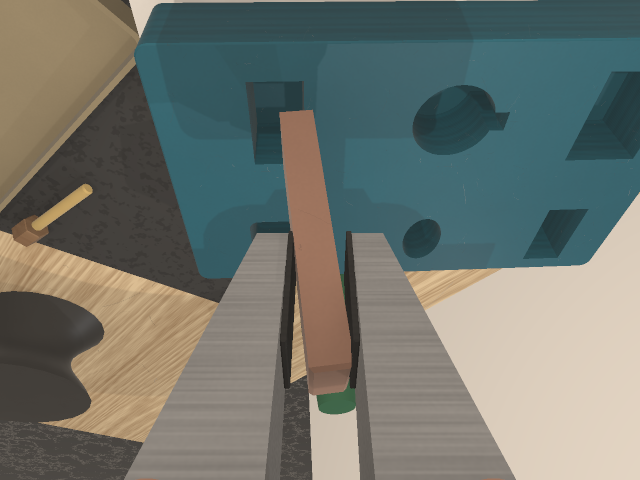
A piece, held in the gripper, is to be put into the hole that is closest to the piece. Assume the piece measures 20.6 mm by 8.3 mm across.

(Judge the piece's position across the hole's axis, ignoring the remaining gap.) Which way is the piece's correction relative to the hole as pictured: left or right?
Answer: Left
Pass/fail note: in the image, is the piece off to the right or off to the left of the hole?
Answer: Off to the right
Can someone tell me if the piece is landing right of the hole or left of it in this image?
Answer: It's landing right of it.
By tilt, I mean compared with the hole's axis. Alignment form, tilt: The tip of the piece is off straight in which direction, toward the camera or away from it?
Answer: The tip is off straight by 11° toward the camera.
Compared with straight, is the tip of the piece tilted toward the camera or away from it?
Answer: The tip is tilted 11° toward the camera.
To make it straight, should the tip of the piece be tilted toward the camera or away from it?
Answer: The tip should be tilted 11° away from the camera.
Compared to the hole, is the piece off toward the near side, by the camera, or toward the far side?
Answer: Toward the near side, 3 mm.
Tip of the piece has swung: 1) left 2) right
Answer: 1
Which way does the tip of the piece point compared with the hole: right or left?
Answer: Left
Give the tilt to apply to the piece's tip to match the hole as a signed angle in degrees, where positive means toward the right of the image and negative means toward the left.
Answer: +5°
